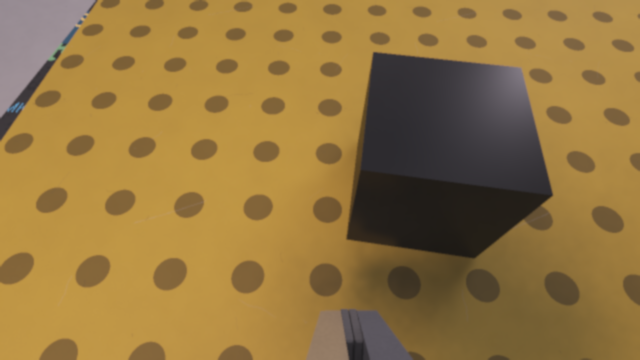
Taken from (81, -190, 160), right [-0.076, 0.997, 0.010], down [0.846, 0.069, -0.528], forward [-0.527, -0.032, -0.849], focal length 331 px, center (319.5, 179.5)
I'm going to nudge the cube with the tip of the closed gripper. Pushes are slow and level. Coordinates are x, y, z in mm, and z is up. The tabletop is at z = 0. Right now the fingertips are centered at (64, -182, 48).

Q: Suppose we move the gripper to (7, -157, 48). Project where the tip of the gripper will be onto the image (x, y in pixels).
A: (412, 178)

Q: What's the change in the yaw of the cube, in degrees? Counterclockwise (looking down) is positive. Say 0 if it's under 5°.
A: 0
